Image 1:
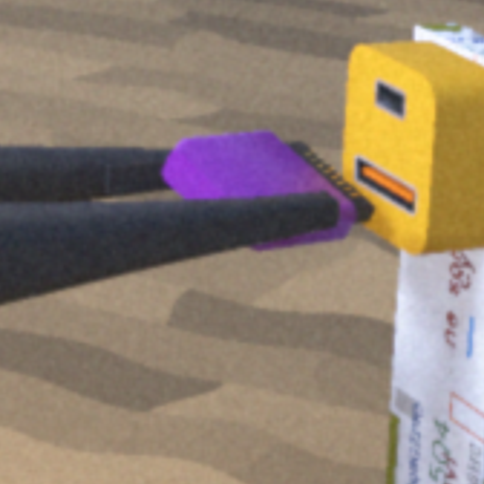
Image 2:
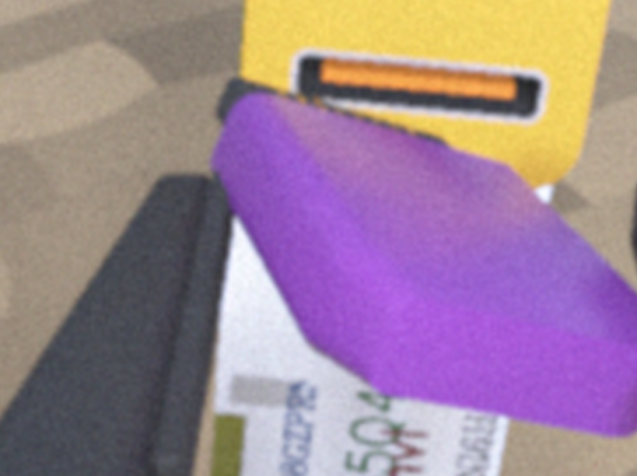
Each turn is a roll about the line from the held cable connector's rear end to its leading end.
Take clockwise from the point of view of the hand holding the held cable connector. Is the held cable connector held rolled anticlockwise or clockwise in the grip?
Clockwise
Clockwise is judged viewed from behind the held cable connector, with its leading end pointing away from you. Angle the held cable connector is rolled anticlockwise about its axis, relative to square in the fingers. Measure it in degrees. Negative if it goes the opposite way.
-24
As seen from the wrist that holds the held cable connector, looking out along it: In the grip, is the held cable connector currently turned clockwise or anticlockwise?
Clockwise
